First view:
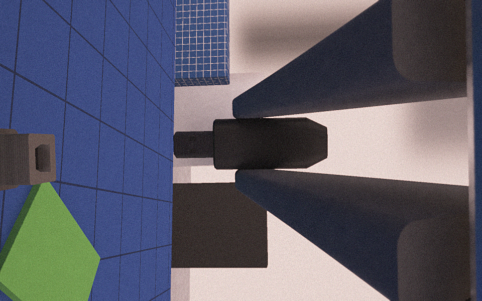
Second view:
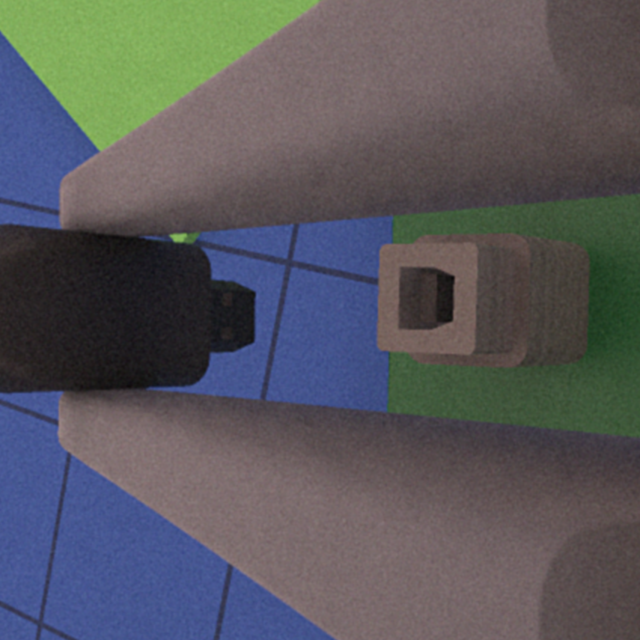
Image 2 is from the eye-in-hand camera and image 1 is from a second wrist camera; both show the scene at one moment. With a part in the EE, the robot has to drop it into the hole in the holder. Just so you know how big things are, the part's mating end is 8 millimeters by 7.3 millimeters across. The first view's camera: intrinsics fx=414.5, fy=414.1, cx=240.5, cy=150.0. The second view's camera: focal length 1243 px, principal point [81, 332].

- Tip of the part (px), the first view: [176, 144]
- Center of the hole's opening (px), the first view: [43, 158]
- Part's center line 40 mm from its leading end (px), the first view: [310, 142]
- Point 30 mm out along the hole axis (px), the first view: [141, 156]
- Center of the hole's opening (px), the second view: [426, 298]
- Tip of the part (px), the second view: [229, 316]
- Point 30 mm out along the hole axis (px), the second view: [312, 292]
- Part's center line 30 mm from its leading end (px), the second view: [47, 310]
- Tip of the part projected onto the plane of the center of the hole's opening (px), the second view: [388, 319]
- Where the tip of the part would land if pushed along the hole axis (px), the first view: [52, 148]

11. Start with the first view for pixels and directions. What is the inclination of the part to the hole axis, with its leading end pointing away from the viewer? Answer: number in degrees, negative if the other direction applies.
-0.9

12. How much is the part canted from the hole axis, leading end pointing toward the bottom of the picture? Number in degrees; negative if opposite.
-0.6

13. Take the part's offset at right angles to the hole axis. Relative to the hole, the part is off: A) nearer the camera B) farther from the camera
B

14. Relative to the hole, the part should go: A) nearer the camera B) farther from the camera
A

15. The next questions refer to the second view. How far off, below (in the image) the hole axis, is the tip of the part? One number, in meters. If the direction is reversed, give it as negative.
0.0030

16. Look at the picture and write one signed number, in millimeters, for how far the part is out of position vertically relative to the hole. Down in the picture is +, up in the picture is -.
+3.0 mm
